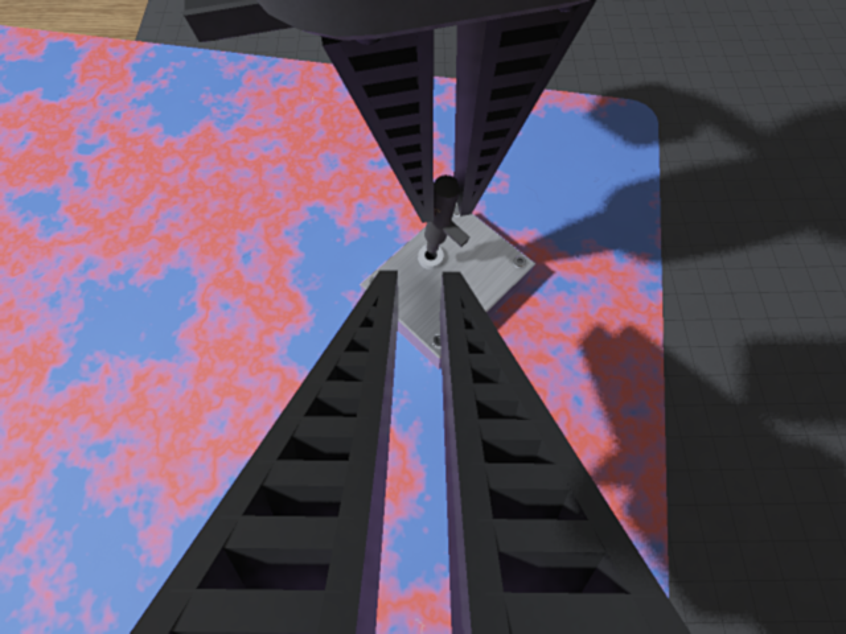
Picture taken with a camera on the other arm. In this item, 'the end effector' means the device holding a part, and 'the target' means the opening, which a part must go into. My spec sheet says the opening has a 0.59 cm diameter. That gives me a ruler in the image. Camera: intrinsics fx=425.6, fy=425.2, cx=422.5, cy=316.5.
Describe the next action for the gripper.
Tilt the part's tail end 6.2° left, pivoting on its tip. Move the part 0.7 mm left and 4.1 mm away from the camera. Then guide it straight in.
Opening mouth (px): (430, 254)
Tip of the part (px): (432, 247)
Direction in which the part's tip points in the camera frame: [-0.09, 0.33, 0.94]
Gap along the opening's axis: 13.5 mm
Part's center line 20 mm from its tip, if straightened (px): (432, 221)
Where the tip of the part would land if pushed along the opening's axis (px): (432, 262)
